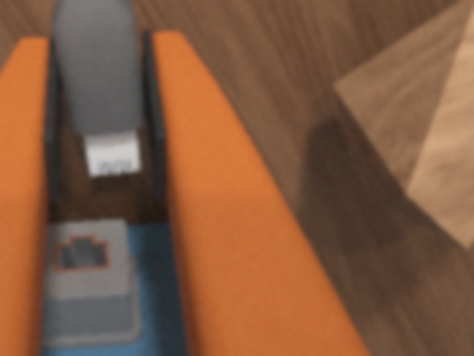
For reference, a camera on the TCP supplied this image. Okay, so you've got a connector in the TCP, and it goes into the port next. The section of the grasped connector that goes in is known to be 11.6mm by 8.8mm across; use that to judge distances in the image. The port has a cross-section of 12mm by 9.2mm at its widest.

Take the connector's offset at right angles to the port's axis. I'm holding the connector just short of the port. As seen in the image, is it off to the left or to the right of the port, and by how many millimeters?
To the right, 10.6 mm
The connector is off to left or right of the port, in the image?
Right
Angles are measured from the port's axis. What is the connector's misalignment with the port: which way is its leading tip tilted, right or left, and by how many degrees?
Right, 2 degrees
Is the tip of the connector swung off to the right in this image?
Yes.
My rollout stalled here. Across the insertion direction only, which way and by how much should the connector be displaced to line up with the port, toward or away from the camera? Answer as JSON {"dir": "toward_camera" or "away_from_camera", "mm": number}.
{"dir": "toward_camera", "mm": 2.1}
